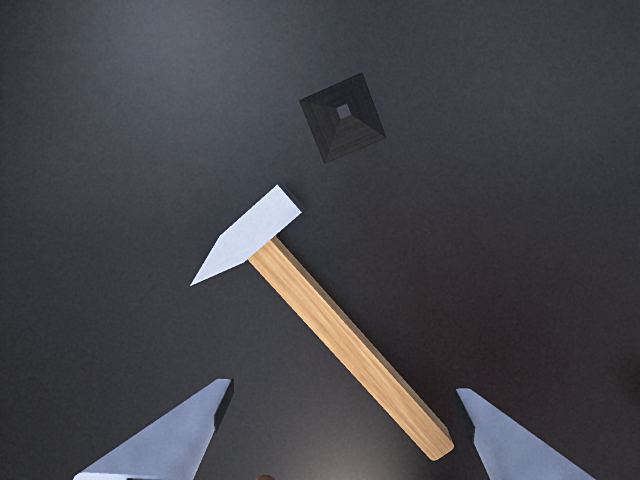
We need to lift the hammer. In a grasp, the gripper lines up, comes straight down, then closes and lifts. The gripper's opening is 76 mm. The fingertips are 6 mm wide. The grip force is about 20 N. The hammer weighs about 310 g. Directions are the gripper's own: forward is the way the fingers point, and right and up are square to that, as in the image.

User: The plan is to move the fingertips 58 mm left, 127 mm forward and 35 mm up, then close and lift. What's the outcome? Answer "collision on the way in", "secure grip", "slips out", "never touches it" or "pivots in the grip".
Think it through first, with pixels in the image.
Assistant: Open fingertips: (196, 224) and (310, 227)
Their height above the table: 10 mm
Way in: clear.
The fingers overlap it by 12 mm from their tips.
Width at the pads: 38 mm
Once gripped, the pads press on it about 20° from head-on.
Weight: about 310 g
Center of mass: (266, 248), 15 mm horizontally from the middle of where it's gripped
The pads can hold that.
Answer: secure grip

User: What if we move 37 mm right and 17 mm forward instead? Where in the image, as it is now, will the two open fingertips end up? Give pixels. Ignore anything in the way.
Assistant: (339, 363) and (537, 371)

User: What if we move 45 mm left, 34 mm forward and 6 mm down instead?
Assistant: (155, 349) and (324, 356)

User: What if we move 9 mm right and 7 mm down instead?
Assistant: (261, 405) and (478, 414)

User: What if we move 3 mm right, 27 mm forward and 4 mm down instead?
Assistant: (258, 357) and (440, 363)
